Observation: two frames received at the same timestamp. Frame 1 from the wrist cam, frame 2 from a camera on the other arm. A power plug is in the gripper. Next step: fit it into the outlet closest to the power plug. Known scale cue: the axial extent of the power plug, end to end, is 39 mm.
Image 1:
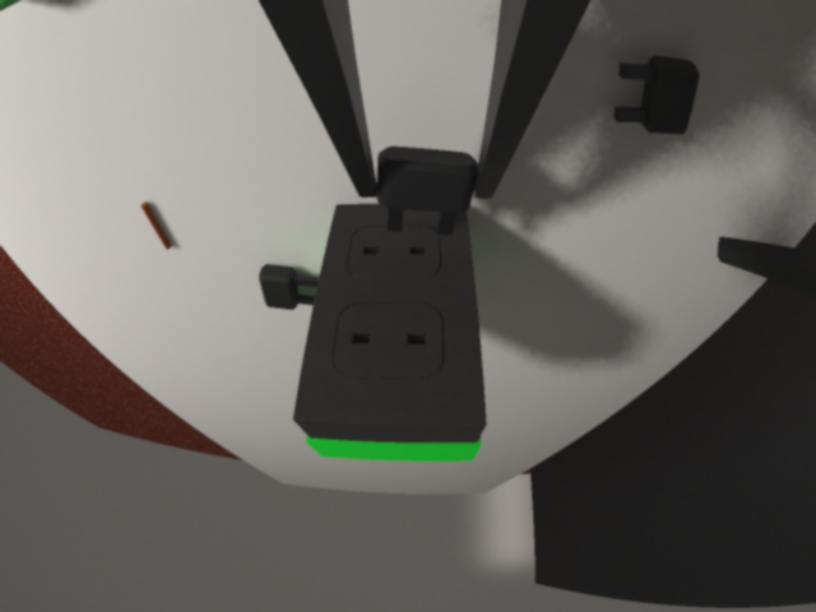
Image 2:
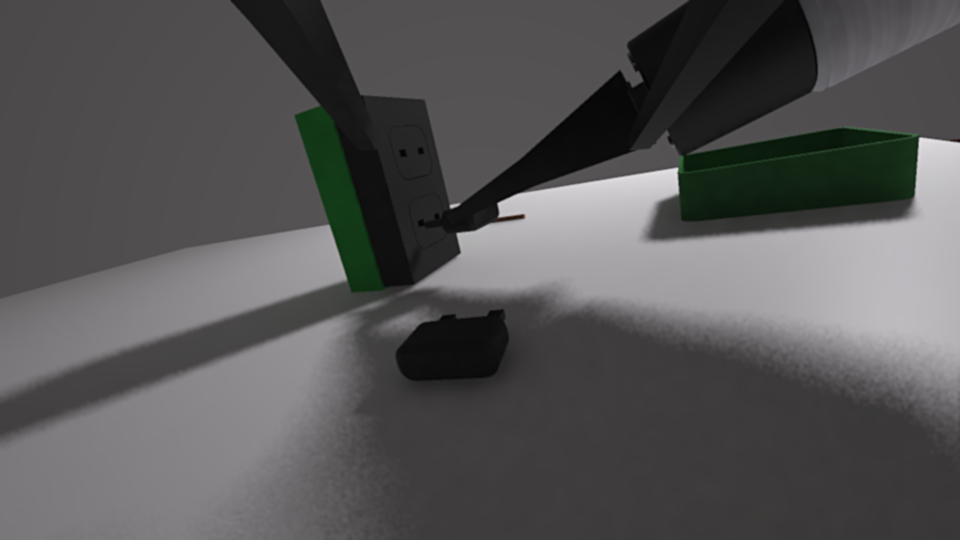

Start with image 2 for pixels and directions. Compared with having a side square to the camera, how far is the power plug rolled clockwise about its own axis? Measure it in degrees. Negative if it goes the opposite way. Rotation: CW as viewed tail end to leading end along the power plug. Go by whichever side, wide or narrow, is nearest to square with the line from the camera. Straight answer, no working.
-8
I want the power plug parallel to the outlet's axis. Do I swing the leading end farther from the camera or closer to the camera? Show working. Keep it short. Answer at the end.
If it were straight, the power plug would be seen about 58° from end-on
It's seen about 53° from end-on
Its tail end leans 58 - 53 = 5° closer to the camera, so its leading end points farther from the camera
So: closer
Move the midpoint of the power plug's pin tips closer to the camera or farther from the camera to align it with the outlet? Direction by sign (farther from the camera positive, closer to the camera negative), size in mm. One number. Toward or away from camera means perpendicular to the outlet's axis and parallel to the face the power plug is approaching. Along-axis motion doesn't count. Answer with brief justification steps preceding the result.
Image 2: leading end at (436, 220), outlet at (429, 220)
Image 1: leading end at (419, 230), outlet at (394, 250)
Let g be the gap along the axis, d the offset away from image 2's camera, and s the offset downward in image 2
s ≈ 1.2 mm
In image 2 it looks 4.5 mm out along the axis: 0.84 g + 0.54 d = 4.5
In image 1 it looks 11.8 mm across the axis (right is positive): -0.97 d + 0.25 s = 11.8
Solving: g = 13.0 mm, d = -11.9 mm
So: 11.9
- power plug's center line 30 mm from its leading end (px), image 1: (426, 175)
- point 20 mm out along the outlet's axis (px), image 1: (392, 218)
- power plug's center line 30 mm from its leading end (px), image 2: (474, 215)
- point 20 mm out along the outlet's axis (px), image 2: (453, 216)
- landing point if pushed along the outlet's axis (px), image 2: (420, 223)
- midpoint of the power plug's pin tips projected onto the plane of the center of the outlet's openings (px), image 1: (419, 251)
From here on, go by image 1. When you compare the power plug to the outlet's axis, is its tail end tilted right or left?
right
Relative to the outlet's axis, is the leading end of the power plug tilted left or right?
left
